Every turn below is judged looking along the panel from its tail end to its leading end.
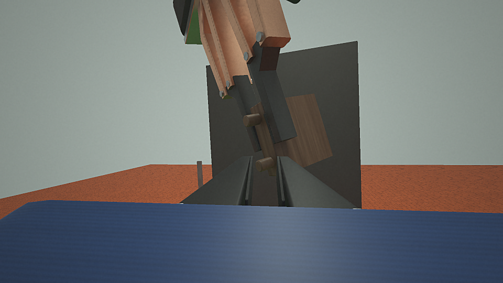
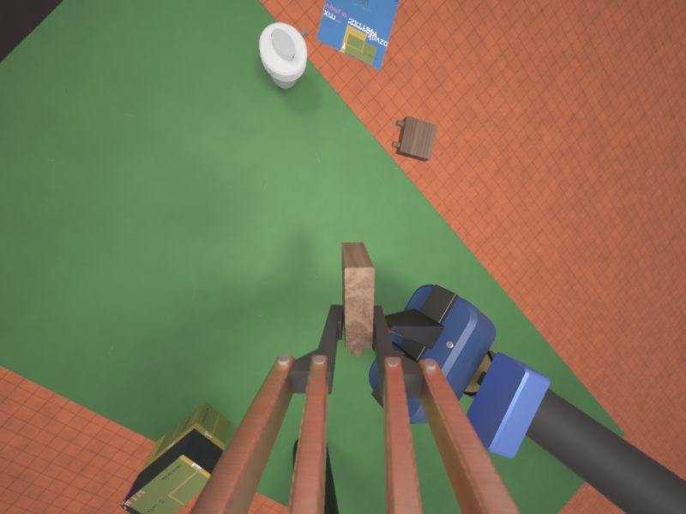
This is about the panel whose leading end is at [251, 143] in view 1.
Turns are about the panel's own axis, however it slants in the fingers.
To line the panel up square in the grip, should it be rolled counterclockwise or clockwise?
clockwise
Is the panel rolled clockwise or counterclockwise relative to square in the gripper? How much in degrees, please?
5° counterclockwise
